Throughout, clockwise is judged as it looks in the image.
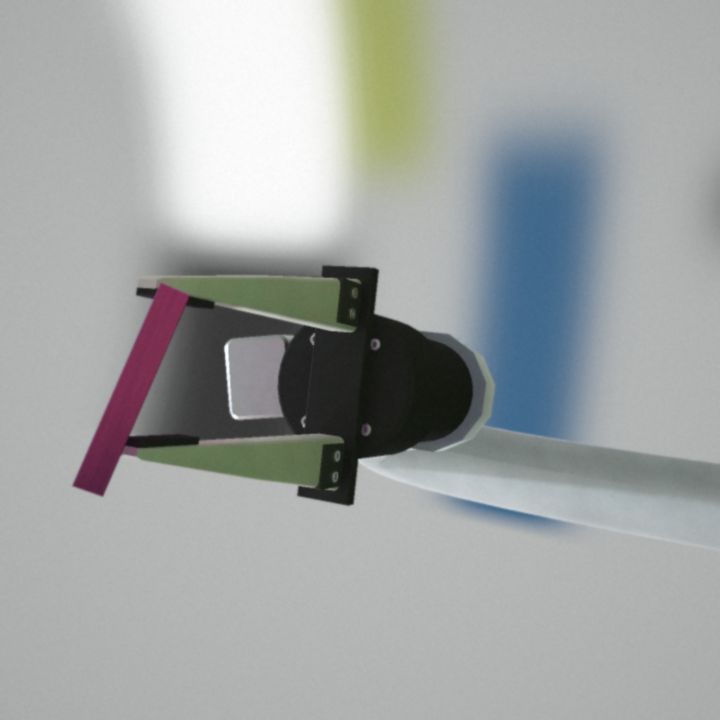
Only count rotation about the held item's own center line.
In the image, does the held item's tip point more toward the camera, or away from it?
Toward
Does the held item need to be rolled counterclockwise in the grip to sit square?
Yes
